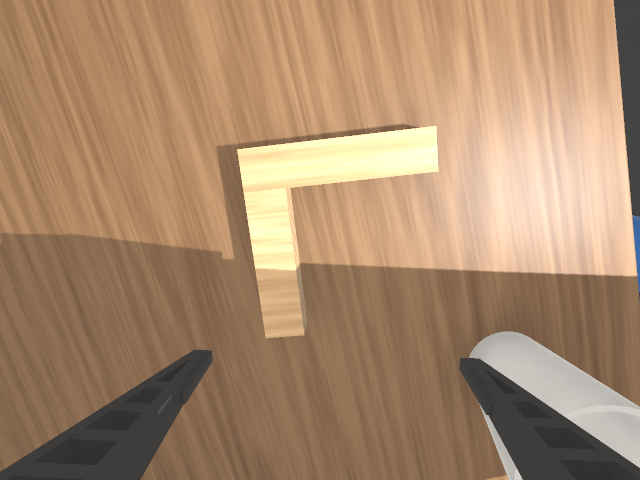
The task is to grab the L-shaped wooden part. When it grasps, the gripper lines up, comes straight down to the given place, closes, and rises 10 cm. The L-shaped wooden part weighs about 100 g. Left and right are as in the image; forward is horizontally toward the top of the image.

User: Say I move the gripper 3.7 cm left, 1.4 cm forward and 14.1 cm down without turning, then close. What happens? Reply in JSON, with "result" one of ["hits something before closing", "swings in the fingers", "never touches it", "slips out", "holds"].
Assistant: {"result": "holds"}

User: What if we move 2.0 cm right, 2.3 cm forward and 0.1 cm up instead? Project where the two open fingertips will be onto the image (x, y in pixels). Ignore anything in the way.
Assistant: (266, 296) and (527, 302)

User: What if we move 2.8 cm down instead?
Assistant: (233, 323) and (438, 328)

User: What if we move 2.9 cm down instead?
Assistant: (234, 322) and (437, 327)

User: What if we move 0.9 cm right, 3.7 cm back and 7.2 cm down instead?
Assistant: (273, 350) and (429, 355)

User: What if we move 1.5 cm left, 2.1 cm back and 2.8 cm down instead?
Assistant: (203, 366) and (400, 372)

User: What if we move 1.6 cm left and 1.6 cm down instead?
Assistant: (187, 334) and (405, 341)

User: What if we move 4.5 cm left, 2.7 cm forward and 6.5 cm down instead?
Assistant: (166, 244) and (333, 247)

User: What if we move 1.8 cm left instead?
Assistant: (162, 354) and (406, 362)
